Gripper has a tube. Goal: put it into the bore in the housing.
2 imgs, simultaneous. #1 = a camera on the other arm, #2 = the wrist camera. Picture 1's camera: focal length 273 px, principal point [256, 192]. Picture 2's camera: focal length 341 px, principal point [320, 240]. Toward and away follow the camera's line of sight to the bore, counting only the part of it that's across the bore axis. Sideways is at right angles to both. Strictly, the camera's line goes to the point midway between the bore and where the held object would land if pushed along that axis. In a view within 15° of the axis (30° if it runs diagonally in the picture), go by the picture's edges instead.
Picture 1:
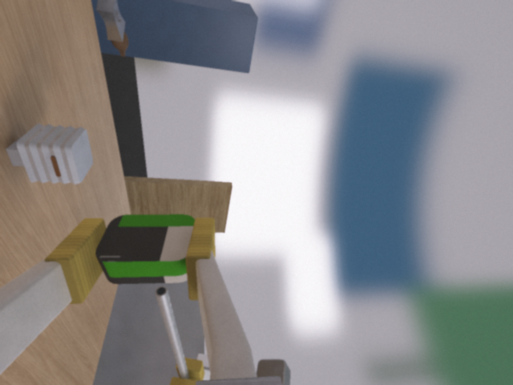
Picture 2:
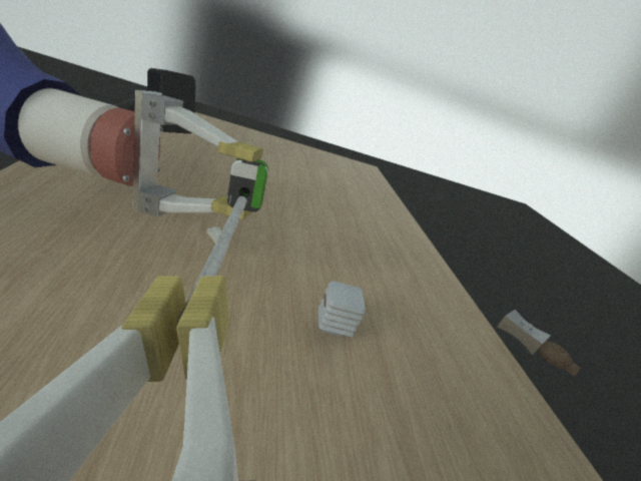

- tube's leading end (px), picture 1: [161, 290]
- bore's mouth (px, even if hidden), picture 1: [145, 261]
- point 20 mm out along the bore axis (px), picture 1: [153, 286]
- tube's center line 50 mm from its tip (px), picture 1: [173, 335]
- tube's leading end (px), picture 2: [242, 200]
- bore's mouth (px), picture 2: [244, 192]
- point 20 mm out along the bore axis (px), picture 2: [240, 201]
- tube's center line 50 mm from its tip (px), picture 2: [228, 230]
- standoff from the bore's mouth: 26.0 mm
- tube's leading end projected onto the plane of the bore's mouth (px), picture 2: [247, 189]
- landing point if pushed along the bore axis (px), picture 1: [152, 259]
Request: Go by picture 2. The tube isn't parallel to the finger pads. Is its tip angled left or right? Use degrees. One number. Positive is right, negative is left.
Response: +0.2
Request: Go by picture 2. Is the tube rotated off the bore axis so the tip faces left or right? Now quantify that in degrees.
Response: 0.0°
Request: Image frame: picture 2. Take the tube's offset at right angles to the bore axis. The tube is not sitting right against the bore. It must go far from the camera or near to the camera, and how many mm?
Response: Far from the camera, by 2.9 mm.
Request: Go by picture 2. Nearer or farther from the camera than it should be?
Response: nearer
